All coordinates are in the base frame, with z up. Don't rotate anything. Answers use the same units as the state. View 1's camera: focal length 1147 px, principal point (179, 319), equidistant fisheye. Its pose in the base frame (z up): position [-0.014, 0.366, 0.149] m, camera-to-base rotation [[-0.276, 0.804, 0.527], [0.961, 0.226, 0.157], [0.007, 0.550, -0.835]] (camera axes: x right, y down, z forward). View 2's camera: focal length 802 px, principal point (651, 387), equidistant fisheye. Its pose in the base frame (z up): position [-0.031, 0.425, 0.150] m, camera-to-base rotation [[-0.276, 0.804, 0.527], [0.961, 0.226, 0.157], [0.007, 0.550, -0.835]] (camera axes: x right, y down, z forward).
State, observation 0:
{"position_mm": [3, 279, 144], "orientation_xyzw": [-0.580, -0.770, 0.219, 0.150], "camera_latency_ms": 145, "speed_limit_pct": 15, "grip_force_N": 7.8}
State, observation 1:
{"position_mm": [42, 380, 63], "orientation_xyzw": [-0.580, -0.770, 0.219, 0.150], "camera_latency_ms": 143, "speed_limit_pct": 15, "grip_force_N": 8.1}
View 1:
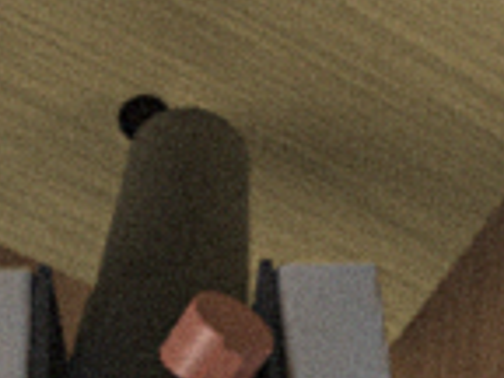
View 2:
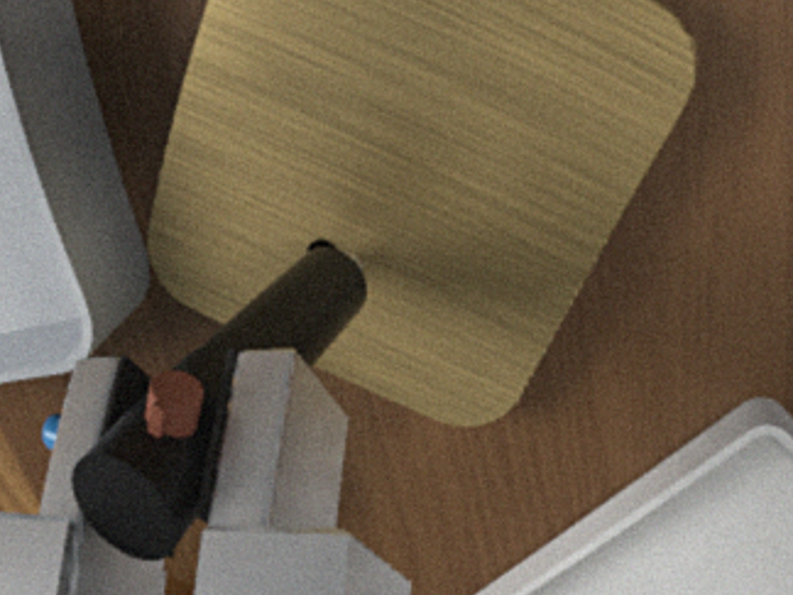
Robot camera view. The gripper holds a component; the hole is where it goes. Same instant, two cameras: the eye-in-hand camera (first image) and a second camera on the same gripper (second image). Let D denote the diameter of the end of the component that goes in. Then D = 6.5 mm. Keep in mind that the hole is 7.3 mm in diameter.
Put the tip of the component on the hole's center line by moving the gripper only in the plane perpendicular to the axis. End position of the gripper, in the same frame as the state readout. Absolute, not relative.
[42, 374, 63]
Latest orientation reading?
[-0.580, -0.770, 0.219, 0.150]
